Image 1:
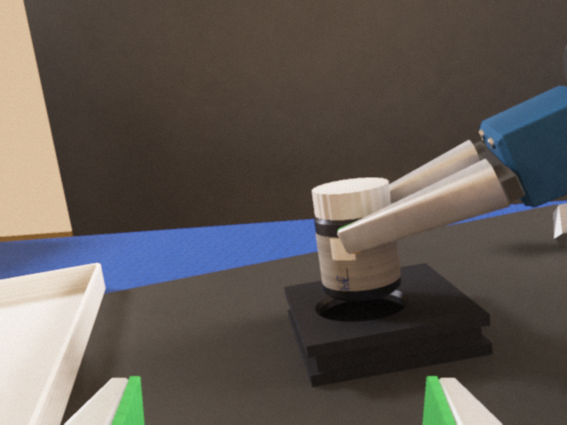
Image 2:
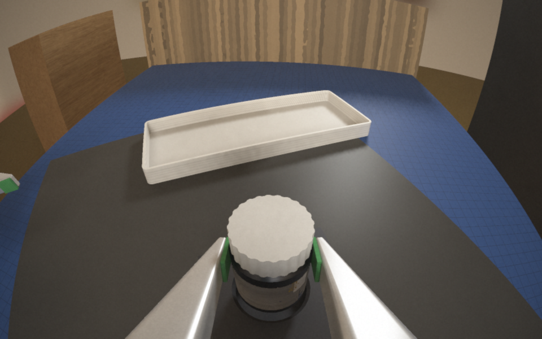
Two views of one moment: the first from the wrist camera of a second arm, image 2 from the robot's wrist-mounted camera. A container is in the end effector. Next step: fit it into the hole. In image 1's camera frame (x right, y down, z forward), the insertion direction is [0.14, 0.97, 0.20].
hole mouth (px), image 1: [361, 303]
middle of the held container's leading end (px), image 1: [362, 288]
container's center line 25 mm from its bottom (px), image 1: [356, 239]
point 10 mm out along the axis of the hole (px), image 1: [359, 284]
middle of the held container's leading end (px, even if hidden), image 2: [271, 283]
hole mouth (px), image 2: [271, 286]
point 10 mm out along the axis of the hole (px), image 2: [271, 278]
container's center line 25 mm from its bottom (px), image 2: [271, 259]
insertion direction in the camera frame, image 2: [0.00, 0.78, 0.62]
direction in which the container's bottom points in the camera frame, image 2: [0.00, 0.78, 0.62]
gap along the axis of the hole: 7 mm
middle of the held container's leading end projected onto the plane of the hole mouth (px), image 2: [271, 288]
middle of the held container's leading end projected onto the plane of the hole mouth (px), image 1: [364, 303]

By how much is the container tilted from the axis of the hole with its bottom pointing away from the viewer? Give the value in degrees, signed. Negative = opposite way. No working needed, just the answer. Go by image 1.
0.1

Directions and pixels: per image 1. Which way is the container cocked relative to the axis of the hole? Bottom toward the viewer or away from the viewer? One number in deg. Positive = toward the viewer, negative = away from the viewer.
-0.1

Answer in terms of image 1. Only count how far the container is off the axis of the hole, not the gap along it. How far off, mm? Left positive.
-1 mm

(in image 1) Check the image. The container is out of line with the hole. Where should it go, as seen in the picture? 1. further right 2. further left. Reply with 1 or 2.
2
